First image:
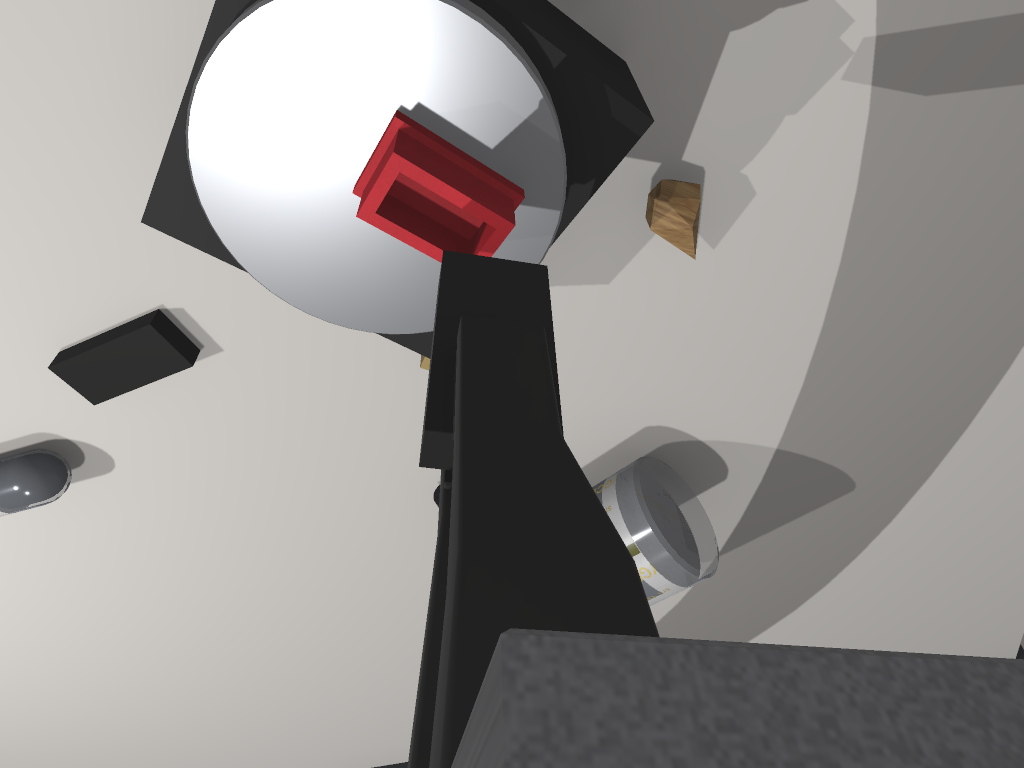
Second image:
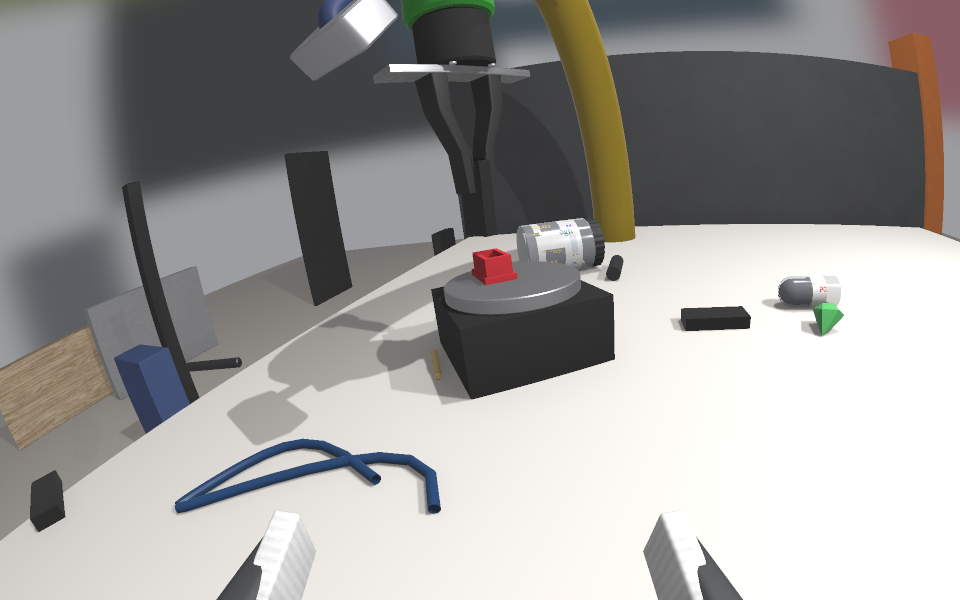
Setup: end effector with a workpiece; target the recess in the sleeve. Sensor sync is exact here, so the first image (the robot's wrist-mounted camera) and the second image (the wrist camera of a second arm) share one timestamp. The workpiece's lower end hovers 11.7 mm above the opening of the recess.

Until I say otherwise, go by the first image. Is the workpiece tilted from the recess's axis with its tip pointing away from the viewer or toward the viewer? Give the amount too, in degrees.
Toward, 1.3 degrees
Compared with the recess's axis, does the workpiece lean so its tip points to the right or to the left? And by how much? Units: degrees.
Right, 0.8 degrees
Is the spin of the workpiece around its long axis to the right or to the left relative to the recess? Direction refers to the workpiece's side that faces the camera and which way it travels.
Left
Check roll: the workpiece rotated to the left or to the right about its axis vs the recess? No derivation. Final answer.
Left
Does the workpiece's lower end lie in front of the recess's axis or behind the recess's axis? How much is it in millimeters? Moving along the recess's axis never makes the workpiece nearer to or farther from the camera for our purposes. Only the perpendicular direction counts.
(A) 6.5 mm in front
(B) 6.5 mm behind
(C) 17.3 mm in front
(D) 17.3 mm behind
B
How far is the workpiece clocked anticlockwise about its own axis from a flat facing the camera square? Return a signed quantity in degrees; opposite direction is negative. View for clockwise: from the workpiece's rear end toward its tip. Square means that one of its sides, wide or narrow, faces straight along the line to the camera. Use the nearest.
-9.3
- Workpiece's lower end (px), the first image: [492, 275]
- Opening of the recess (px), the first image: [436, 221]
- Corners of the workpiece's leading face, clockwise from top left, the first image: [443, 249], [547, 265], [537, 299], [438, 285]
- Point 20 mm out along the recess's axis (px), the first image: [431, 268]
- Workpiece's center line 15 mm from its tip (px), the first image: [491, 316]
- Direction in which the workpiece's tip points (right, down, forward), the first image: [0.00, -0.70, 0.71]
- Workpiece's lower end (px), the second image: [481, 235]
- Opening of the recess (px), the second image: [490, 253]
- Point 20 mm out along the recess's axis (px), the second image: [487, 225]
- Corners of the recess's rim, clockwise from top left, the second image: [477, 252], [493, 249], [504, 254], [487, 257]
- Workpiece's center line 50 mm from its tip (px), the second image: [473, 166]
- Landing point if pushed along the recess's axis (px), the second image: [483, 250]
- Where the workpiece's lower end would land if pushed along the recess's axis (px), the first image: [491, 248]
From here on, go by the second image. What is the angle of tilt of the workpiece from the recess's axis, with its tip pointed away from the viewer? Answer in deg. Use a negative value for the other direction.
-0.4
